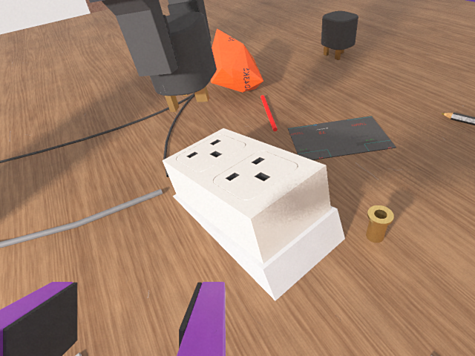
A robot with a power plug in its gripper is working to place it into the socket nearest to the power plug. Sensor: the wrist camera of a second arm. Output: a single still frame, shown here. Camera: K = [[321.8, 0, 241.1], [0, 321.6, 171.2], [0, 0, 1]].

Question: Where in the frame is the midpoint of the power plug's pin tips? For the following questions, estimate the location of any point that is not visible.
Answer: x=193, y=101
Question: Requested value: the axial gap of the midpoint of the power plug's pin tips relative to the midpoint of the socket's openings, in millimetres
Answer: 41
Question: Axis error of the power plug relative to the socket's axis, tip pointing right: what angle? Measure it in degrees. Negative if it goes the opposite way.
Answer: -1
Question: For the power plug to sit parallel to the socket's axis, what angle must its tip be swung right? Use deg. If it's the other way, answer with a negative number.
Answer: 1
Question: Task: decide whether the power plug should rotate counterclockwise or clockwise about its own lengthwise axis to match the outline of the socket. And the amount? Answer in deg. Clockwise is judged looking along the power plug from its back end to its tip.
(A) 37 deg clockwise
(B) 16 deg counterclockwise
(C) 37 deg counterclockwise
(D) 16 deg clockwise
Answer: A
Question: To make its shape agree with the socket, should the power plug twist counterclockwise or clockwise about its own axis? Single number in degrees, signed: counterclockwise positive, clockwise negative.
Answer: -37
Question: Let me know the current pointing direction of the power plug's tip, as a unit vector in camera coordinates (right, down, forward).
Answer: [0.18, 0.75, 0.63]
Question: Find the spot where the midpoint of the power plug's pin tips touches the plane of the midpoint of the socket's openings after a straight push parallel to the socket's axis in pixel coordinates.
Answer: x=209, y=151
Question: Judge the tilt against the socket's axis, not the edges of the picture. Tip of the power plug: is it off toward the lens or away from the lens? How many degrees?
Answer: Away from the lens, 8°
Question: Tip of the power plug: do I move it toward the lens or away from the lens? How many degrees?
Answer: Toward the lens, 8°
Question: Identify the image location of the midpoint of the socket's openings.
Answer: x=210, y=151
